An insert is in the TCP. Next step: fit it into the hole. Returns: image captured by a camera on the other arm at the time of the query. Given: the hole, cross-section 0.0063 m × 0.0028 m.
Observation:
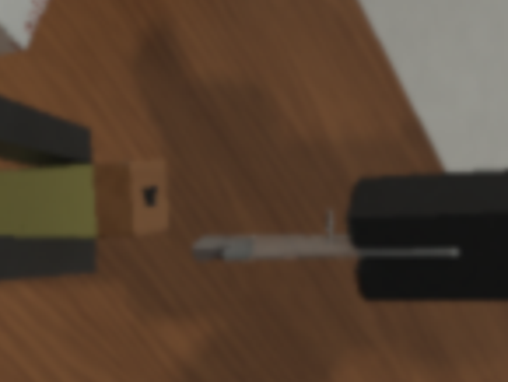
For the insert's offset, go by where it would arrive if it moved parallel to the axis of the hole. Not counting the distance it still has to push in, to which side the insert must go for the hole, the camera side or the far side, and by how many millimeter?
To the far side, 3.1 mm.

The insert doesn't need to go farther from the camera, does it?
Yes, it does.

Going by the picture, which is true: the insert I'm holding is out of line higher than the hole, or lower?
lower

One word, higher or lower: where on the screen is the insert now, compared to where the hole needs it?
lower
